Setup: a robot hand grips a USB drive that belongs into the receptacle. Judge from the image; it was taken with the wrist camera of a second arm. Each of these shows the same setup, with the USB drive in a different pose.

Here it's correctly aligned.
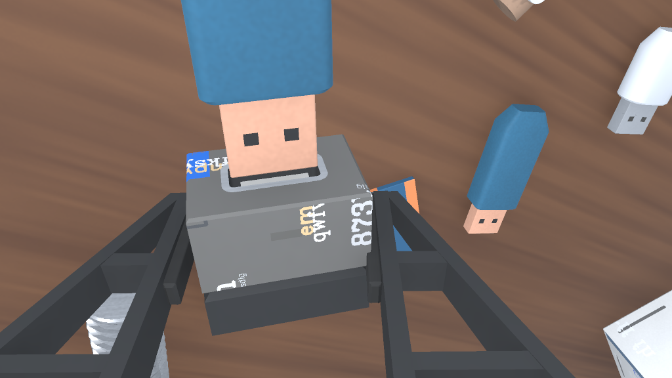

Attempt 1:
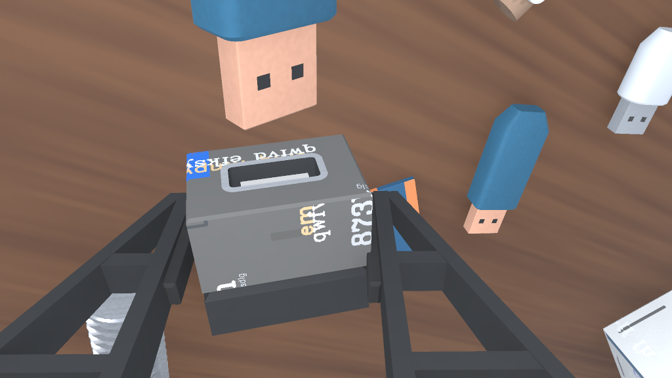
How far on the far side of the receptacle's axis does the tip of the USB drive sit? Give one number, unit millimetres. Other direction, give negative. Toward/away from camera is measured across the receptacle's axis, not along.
1.4
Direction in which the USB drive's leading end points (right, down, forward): [-0.01, 0.83, 0.55]
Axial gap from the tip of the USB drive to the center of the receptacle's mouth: 8.6 mm

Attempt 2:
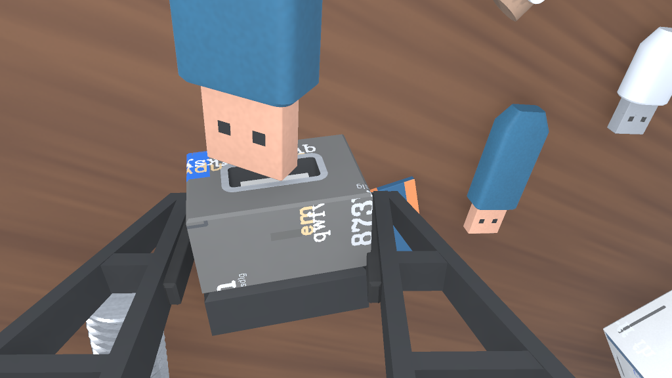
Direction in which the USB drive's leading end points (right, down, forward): [-0.06, 0.81, 0.58]
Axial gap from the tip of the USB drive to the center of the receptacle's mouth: 1.9 mm

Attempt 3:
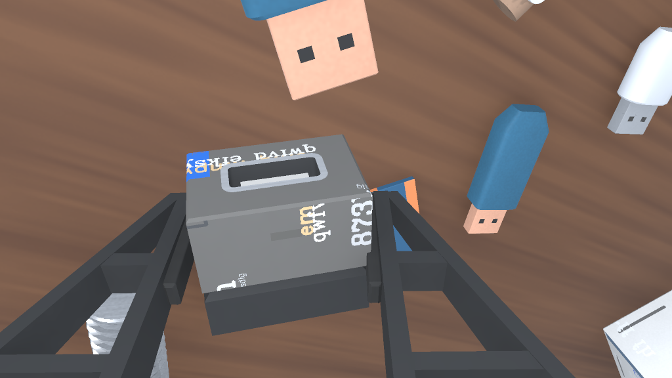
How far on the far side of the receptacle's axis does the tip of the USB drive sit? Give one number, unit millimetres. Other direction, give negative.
4.0
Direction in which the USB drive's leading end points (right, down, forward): [0.23, 0.76, 0.60]
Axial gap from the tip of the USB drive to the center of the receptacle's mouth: 11.5 mm

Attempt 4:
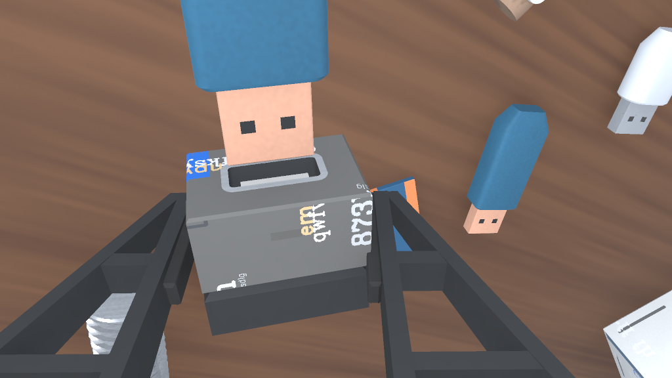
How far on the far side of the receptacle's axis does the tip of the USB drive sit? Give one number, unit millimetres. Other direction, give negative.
1.5
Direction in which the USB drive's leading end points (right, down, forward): [0.01, 0.81, 0.58]
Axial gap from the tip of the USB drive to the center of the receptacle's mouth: 2.2 mm

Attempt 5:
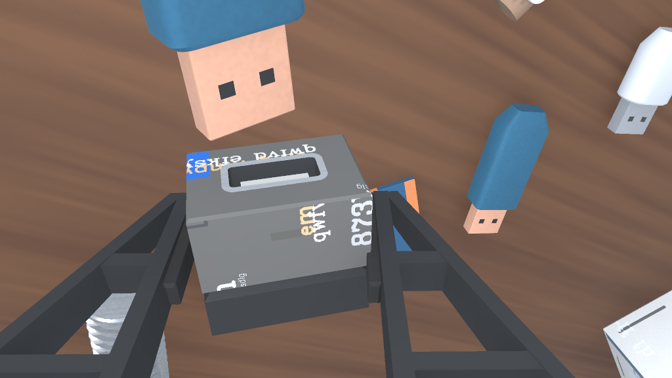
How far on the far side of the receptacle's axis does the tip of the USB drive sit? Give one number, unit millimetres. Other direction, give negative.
-2.1
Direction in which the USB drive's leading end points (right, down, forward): [0.06, 0.80, 0.59]
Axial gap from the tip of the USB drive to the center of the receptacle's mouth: 9.8 mm

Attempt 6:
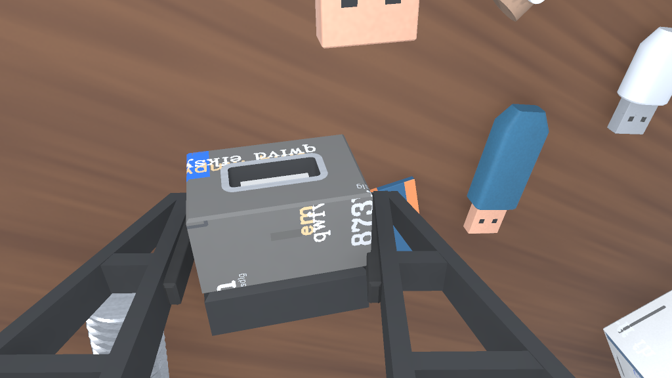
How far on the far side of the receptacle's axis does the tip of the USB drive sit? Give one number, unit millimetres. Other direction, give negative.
2.6
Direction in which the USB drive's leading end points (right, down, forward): [0.01, 0.81, 0.58]
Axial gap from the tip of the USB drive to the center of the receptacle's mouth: 17.8 mm

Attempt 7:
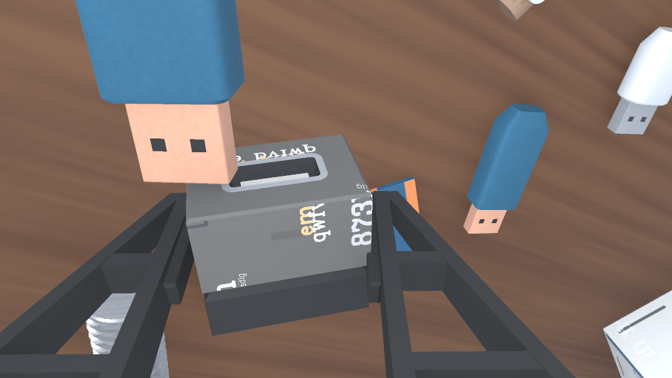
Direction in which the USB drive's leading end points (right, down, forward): [0.03, 0.87, 0.50]
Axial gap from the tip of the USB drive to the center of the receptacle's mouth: 0.9 mm
